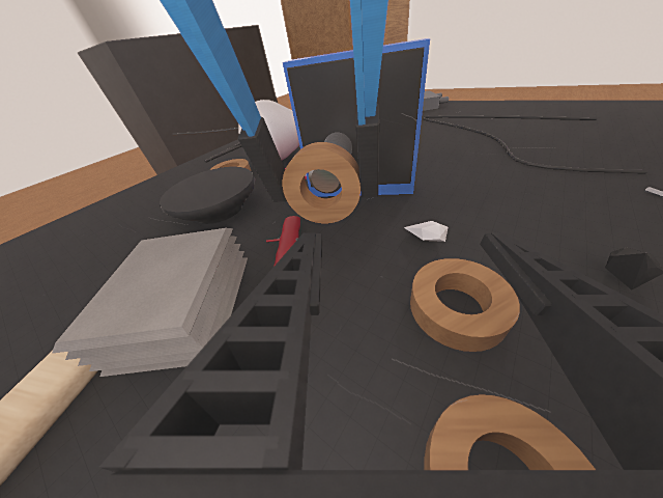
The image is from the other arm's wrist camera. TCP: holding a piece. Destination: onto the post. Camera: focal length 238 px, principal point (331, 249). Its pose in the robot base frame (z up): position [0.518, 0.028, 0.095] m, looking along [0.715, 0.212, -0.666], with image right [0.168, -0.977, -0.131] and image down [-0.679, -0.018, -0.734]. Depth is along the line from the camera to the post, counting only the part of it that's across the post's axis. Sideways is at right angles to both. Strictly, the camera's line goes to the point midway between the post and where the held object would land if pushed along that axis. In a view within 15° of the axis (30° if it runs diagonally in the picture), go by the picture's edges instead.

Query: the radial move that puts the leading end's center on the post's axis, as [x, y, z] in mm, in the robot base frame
[0.0, 0.0, -0.3]
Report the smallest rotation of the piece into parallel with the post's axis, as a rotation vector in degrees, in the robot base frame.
[0, -4, -3]
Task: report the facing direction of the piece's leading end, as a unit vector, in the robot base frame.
[1.00, 0.05, -0.06]
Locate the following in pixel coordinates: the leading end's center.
(324, 180)
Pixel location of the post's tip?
(325, 179)
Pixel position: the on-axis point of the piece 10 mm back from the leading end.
(321, 188)
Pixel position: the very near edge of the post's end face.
(330, 166)
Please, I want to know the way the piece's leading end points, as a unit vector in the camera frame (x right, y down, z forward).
[0.13, -0.63, 0.77]
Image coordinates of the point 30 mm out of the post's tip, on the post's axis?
(312, 211)
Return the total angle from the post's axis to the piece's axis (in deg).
5 deg
